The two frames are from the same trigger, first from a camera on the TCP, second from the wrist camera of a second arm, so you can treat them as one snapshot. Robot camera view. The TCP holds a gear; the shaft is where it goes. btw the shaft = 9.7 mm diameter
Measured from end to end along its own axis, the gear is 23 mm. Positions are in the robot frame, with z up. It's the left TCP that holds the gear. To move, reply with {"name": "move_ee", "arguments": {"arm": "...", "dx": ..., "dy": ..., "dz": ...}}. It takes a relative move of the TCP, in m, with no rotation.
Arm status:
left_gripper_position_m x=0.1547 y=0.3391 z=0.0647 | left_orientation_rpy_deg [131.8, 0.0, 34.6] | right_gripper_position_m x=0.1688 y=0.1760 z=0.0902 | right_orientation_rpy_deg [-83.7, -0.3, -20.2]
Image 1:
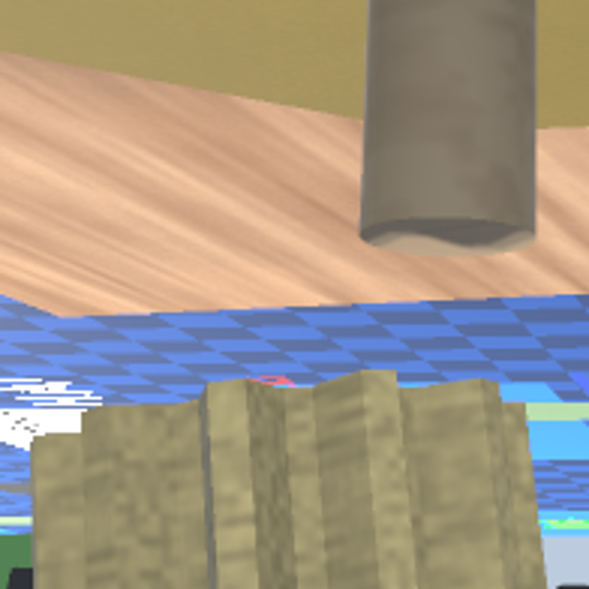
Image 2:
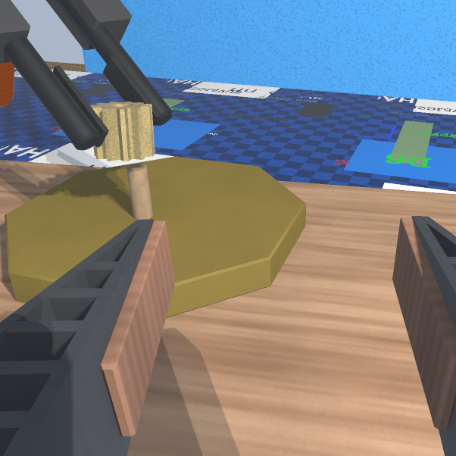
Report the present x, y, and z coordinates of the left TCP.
x=0.1547 y=0.3391 z=0.0647
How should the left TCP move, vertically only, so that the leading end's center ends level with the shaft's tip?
{"name": "move_ee", "arguments": {"arm": "left", "dx": 0.0000, "dy": 0.0000, "dz": -0.0100}}
